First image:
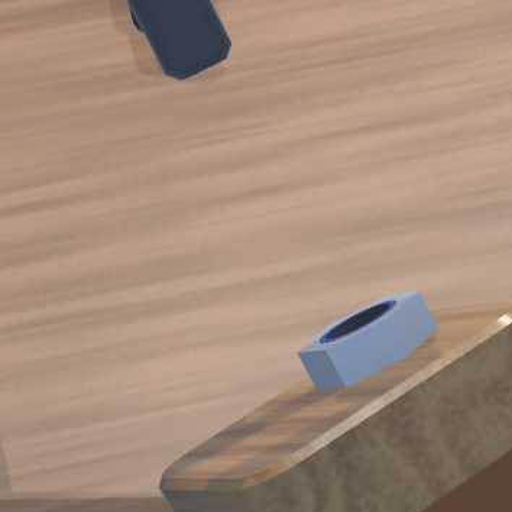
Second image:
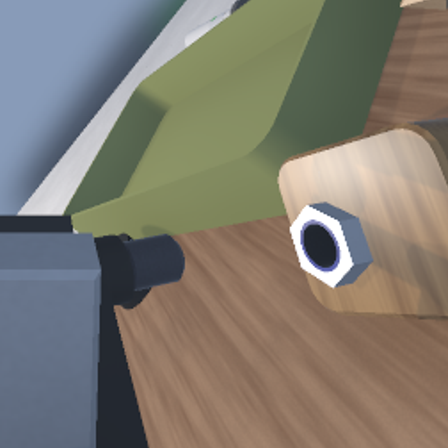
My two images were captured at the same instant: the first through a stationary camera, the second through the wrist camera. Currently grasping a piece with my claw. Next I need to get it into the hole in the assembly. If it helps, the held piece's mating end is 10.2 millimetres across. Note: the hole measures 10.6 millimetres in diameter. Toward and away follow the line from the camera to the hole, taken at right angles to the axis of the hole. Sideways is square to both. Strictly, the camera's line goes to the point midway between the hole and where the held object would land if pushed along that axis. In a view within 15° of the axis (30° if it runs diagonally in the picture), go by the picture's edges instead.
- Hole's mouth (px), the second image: [319, 245]
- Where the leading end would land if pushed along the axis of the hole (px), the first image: [346, 334]
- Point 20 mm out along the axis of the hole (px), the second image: [253, 258]
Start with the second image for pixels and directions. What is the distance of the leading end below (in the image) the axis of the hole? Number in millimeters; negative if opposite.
-4
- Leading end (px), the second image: [176, 256]
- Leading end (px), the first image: [203, 69]
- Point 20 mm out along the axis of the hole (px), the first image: [292, 200]
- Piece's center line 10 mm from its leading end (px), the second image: [136, 264]
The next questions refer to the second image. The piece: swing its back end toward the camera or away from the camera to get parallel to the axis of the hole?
Toward
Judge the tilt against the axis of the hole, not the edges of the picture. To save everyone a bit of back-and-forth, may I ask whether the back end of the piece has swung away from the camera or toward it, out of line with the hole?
Away
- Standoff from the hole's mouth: 42 mm
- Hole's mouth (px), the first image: [357, 321]
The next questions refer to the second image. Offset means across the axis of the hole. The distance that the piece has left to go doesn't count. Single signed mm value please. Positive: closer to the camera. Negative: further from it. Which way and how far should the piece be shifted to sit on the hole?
-4
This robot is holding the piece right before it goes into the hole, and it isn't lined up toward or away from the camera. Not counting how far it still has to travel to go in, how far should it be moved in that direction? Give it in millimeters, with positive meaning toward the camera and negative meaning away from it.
-4 mm
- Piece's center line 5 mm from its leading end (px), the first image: [187, 36]
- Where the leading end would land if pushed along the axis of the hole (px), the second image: [326, 228]
